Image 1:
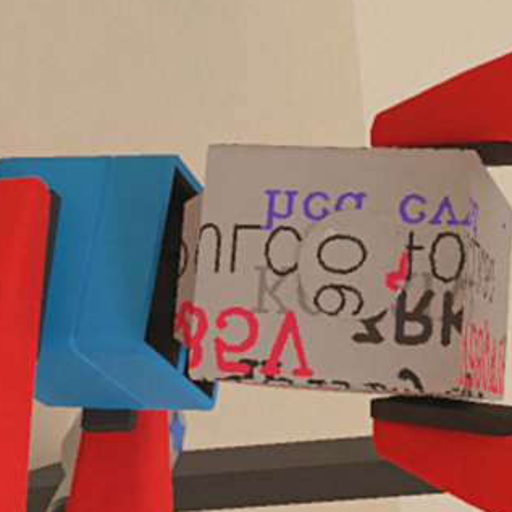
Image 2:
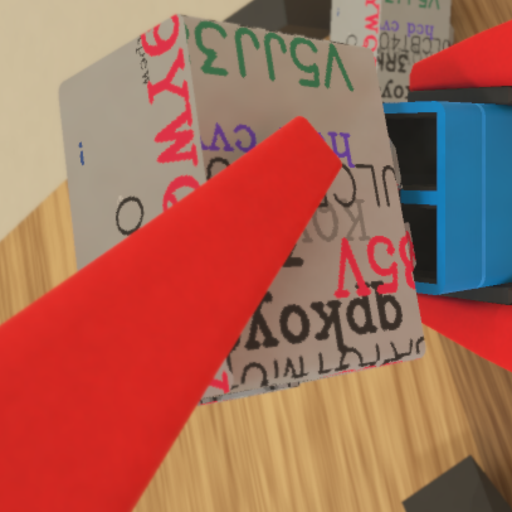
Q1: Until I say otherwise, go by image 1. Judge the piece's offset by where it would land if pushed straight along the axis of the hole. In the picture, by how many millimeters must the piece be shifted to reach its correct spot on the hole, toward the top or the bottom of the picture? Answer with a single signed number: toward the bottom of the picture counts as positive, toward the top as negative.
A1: +1.2 mm

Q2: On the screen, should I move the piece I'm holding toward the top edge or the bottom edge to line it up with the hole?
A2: bottom

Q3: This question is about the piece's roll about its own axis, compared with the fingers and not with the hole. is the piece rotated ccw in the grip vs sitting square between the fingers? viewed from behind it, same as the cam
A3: no

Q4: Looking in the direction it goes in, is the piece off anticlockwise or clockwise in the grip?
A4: clockwise

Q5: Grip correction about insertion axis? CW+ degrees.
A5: -9°

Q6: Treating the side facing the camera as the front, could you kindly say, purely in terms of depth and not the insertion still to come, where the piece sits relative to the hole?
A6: In front of it

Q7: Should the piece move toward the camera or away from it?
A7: away

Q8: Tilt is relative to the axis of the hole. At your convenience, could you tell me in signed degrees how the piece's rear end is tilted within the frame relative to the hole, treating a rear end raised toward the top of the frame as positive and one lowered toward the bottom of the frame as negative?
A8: -2°

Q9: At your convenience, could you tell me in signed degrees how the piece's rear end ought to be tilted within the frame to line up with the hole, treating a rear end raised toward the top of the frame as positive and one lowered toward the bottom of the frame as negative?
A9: +2°

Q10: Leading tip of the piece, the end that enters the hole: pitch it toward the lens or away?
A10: Away

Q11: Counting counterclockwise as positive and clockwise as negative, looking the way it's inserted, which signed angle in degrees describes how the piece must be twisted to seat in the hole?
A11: -16°

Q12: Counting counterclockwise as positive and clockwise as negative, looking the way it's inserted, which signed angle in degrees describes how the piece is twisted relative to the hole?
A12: 16°
